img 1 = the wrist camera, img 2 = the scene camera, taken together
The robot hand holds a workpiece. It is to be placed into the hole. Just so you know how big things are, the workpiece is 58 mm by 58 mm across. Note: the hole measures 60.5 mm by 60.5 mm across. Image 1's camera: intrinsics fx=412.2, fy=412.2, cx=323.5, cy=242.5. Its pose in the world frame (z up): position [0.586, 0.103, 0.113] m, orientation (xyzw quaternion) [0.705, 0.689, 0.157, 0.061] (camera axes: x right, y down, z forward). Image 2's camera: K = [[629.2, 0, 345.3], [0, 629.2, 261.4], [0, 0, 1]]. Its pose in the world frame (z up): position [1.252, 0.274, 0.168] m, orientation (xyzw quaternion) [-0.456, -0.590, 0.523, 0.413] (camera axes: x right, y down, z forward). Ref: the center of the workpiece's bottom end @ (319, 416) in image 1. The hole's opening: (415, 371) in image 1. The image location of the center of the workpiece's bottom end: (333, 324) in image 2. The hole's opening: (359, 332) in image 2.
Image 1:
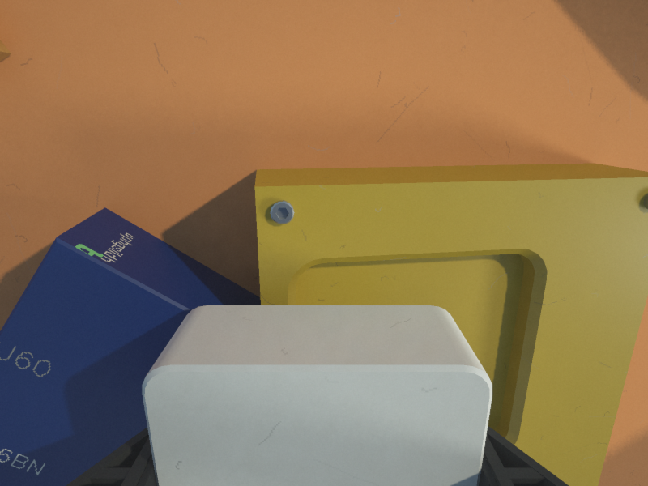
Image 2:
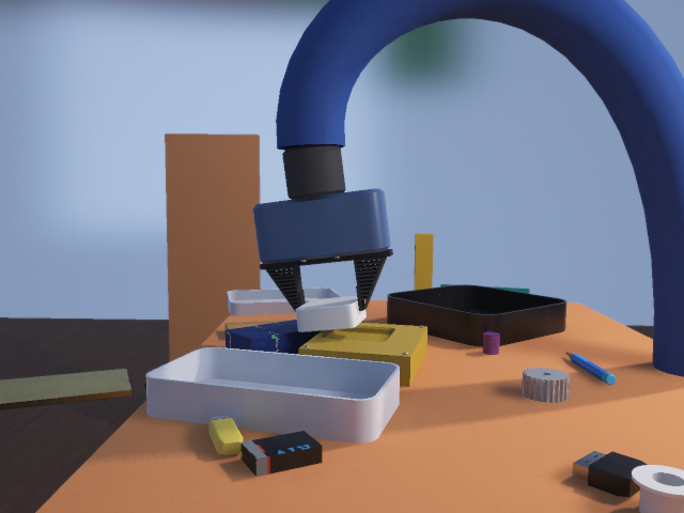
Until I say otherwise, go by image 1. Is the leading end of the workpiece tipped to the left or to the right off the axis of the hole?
right
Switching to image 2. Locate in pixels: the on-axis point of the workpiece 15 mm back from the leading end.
(331, 309)
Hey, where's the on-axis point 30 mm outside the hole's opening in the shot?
(359, 303)
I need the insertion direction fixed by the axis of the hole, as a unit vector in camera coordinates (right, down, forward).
[-0.01, 0.99, 0.11]
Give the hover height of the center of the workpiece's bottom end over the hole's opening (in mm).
7.7
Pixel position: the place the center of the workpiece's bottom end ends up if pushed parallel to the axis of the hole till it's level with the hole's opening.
(333, 331)
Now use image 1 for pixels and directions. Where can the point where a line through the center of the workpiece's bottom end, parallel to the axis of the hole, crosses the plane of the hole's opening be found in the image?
(315, 394)
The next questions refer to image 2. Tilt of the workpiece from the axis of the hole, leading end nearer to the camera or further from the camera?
nearer
